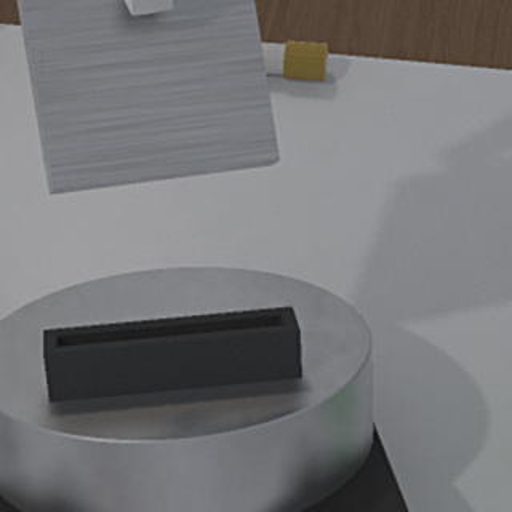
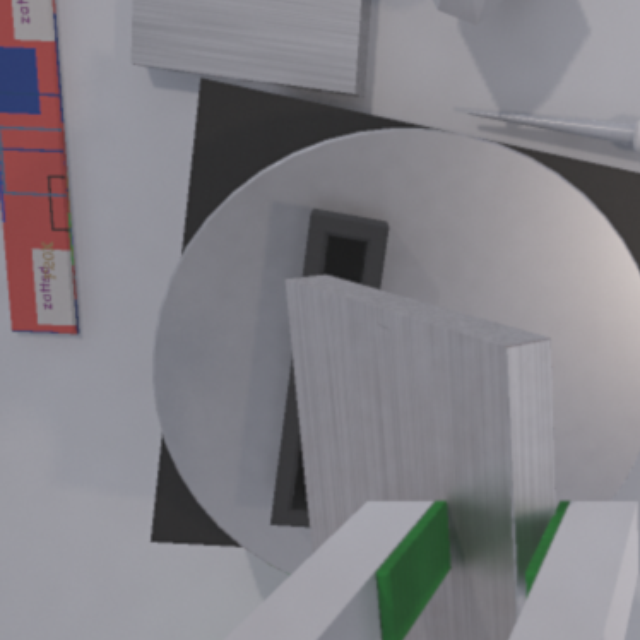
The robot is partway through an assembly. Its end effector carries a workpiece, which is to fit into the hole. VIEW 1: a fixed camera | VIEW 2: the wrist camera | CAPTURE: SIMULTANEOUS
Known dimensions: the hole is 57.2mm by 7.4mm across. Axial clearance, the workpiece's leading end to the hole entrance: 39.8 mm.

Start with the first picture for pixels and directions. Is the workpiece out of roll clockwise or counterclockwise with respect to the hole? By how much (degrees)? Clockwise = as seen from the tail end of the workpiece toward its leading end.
12.2° counterclockwise
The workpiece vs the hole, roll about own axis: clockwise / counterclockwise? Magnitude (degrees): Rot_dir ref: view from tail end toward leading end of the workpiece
12.2° counterclockwise
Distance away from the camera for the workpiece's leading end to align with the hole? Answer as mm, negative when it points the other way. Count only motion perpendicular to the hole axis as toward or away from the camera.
-0.2
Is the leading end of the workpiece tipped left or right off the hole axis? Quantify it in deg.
4.7° right
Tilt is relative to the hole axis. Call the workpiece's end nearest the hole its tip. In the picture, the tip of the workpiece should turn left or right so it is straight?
left
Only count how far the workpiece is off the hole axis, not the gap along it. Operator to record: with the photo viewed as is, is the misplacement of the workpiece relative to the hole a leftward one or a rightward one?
Rightward
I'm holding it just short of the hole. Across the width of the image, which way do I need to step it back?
To the left.
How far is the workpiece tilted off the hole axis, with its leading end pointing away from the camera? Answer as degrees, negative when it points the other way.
-26.6
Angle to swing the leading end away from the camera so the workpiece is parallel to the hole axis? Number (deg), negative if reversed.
26.6
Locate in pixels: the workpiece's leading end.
(165, 177)
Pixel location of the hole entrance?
(170, 328)
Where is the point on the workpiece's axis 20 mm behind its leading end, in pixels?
(152, 95)
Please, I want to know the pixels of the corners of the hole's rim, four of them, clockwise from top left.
(57, 333), (280, 312), (284, 324), (57, 345)
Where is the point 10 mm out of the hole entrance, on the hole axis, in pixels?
(167, 292)
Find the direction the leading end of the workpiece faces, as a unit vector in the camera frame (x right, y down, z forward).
[0.16, 0.99, 0.03]
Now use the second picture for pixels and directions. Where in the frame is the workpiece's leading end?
(321, 445)
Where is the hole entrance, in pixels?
(328, 378)
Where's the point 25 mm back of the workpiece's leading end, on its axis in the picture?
(398, 486)
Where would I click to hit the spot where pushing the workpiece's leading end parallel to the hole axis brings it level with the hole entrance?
(328, 388)
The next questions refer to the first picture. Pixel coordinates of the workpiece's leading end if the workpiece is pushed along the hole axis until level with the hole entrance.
(177, 328)
